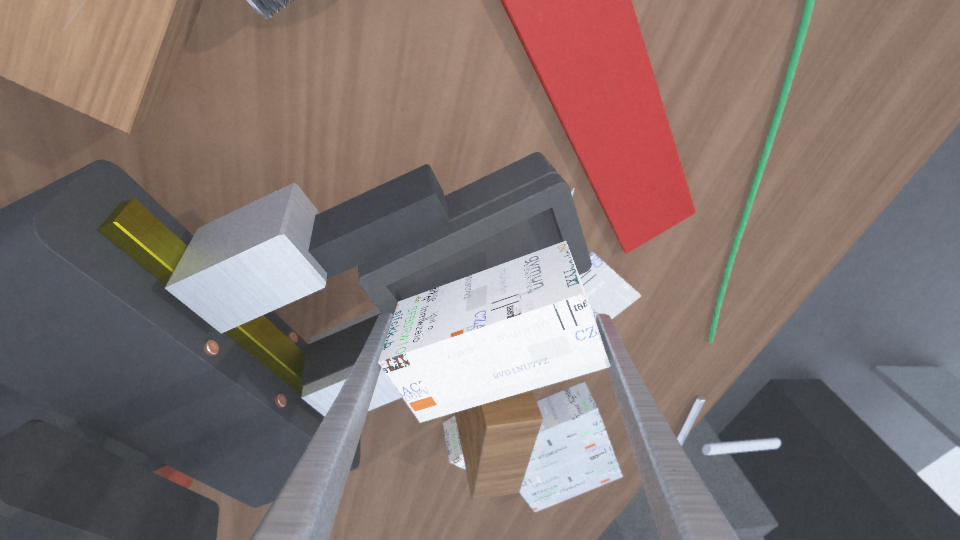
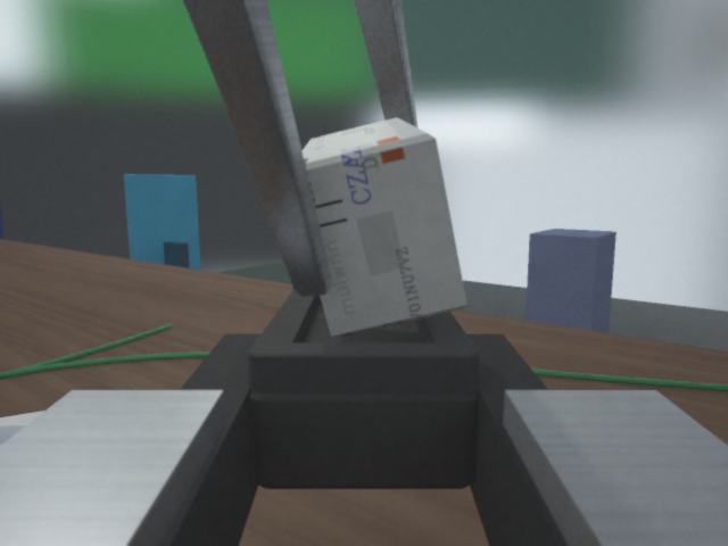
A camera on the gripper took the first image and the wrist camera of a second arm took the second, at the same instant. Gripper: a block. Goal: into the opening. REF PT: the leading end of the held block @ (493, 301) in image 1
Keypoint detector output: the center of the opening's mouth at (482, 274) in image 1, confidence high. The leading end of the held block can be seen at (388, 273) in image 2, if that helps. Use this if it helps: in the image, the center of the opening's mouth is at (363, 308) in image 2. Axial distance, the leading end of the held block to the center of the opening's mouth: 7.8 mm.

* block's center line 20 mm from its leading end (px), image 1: (493, 341)
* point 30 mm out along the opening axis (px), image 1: (508, 341)
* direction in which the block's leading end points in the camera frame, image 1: [0.03, -0.49, 0.87]
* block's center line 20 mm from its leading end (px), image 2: (367, 186)
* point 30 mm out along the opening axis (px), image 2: (363, 172)
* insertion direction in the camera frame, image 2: [0.00, 0.99, 0.15]
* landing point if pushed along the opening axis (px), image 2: (387, 308)
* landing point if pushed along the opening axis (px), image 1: (487, 286)
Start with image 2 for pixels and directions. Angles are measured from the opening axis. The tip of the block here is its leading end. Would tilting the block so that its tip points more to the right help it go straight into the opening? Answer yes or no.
no
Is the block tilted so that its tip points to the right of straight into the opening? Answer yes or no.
yes
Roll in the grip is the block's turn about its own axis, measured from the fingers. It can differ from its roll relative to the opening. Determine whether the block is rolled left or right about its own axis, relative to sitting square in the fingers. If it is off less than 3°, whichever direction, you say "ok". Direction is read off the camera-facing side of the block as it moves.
right
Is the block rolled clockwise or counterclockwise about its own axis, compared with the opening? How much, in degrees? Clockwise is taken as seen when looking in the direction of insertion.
counterclockwise, 1°
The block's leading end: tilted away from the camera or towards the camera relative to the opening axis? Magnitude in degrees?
away, 11°
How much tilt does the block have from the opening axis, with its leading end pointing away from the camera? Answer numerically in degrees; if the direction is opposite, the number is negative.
11
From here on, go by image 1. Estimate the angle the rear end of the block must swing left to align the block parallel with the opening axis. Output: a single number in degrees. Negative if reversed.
-11
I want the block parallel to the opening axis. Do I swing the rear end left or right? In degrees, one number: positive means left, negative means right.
-11
